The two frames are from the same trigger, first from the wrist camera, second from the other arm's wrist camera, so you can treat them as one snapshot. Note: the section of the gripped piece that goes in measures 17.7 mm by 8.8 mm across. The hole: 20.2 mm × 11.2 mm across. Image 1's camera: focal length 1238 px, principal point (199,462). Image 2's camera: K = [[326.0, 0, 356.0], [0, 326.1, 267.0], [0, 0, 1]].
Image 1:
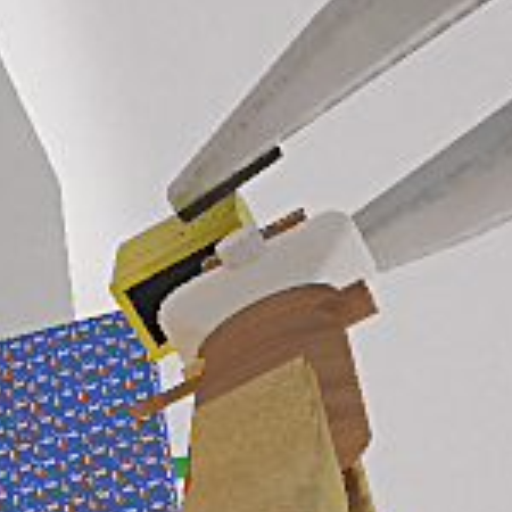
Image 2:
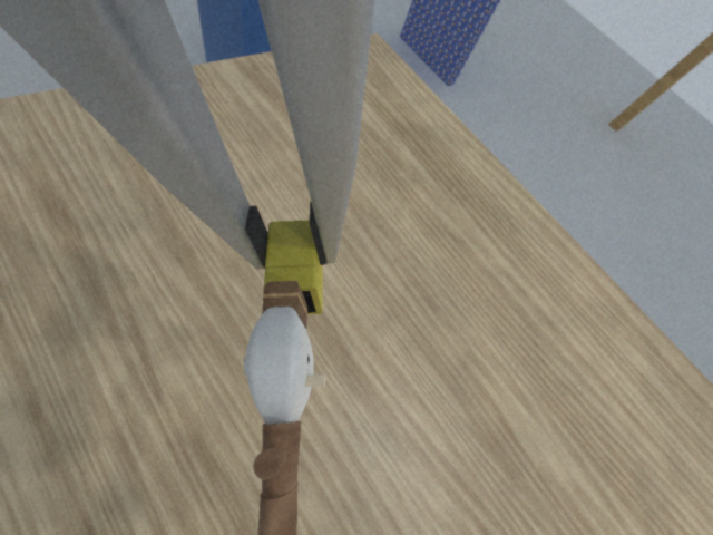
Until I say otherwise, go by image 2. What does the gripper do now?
Tilt the gripped piece's tail end 2° toward the viewer, pivoting on its tip. Move the gripped piece 3 mm to the right and 13 mm away from the viewer. Then push it straight in.

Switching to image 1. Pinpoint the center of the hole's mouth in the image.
(194,290)

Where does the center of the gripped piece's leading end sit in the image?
(264,253)

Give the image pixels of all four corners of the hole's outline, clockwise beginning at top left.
(123,290), (232,231), (265,290), (157,347)

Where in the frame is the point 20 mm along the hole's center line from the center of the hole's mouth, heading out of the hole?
(193,332)

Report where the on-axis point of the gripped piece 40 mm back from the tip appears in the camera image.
(268,345)

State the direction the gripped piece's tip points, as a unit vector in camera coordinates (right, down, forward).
[0.03, -0.45, 0.89]

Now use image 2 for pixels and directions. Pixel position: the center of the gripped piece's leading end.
(287,291)

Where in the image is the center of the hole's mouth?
(295,303)

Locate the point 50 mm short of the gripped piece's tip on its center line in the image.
(279,506)

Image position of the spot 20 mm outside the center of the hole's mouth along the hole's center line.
(293,368)

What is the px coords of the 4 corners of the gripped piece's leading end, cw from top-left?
(267,281), (297,280), (305,299), (279,300)

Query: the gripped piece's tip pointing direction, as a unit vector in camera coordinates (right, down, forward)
[-0.05, -0.91, 0.40]

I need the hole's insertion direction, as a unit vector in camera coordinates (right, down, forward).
[-0.05, -0.90, 0.44]

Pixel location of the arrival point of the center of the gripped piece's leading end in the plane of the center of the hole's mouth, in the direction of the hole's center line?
(287,287)

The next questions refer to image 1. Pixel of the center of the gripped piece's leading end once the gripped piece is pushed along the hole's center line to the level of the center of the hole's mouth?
(264,251)

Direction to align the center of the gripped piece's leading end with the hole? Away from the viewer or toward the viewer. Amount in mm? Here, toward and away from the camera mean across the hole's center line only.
Away, 5 mm

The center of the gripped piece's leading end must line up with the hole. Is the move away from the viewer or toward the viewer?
Away

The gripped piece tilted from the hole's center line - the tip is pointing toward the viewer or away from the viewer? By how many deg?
Toward, 1°
